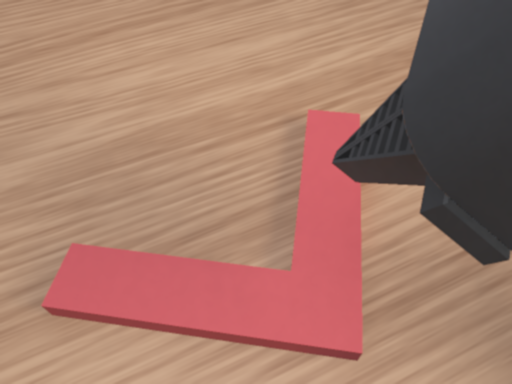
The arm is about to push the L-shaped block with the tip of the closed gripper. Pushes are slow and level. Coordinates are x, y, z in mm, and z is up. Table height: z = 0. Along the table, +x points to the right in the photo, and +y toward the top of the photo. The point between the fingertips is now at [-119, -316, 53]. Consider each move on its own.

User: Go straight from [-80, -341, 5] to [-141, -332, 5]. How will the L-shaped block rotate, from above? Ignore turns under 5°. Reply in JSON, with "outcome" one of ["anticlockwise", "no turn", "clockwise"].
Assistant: {"outcome": "clockwise"}

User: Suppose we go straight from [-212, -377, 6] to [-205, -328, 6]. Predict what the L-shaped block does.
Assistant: It slides, and turns clockwise by about 15° (seen from above).

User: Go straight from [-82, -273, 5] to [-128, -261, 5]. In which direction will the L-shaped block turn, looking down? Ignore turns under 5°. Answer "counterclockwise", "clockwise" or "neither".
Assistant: counterclockwise

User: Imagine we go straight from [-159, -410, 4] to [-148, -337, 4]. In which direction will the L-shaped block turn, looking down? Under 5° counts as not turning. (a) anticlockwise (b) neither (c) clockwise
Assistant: b

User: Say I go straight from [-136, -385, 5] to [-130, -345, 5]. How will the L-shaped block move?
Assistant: It slides, and turns counterclockwise by about 10° (seen from above).

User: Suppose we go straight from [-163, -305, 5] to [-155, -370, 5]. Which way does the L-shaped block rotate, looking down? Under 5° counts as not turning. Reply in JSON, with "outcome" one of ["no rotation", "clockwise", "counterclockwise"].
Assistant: {"outcome": "counterclockwise"}

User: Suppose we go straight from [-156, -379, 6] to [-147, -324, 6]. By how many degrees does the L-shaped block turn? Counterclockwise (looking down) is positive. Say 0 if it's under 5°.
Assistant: 0
